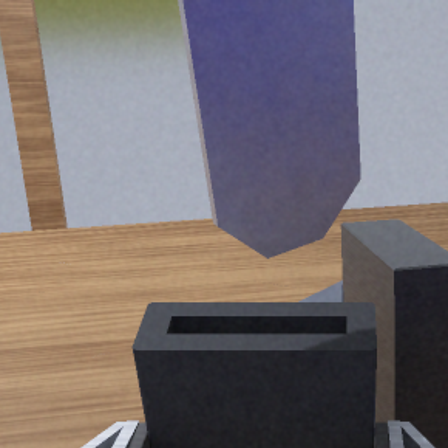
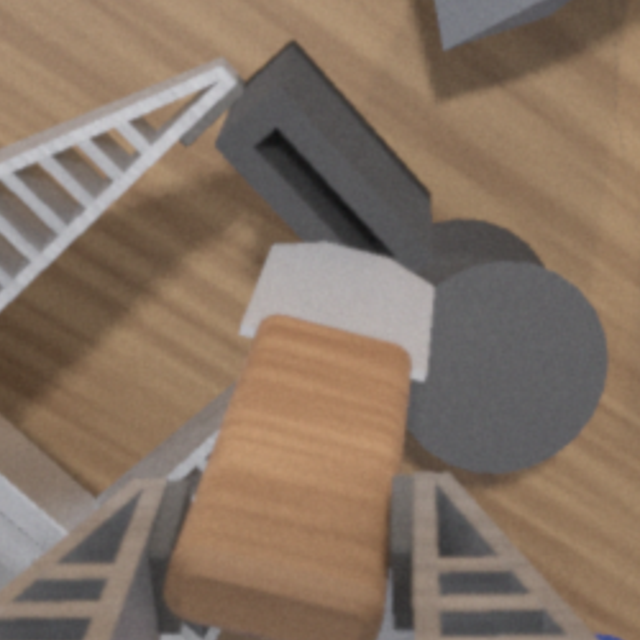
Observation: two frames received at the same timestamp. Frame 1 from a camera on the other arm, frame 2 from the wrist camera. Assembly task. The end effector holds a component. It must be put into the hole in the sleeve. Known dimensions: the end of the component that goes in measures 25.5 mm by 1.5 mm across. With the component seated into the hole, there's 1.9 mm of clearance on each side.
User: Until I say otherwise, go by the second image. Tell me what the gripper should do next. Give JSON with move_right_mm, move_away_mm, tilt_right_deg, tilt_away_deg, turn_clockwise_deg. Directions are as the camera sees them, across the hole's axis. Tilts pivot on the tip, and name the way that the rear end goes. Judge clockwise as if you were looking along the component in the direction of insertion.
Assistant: {"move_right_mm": -6.1, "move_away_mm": -2.7, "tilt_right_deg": 3, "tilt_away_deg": 1, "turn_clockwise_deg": 35}
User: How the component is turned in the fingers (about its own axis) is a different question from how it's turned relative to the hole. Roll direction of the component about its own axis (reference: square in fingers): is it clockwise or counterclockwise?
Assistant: Clockwise
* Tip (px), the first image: (294, 247)
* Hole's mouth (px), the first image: (258, 325)
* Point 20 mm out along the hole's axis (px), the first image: (250, 211)
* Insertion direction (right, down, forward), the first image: [0.00, 0.81, 0.59]
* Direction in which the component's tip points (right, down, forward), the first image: [0.05, 0.80, 0.59]
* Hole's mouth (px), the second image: (325, 202)
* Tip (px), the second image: (356, 252)
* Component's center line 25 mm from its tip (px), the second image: (342, 313)
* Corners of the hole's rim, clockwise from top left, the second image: (252, 147), (276, 126), (395, 255), (372, 274)
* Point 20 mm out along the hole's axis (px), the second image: (317, 247)
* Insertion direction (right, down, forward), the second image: [0.04, -0.50, 0.87]
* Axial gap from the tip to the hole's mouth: 1.31 cm
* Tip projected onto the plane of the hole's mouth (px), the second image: (360, 222)
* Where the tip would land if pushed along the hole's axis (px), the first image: (297, 318)
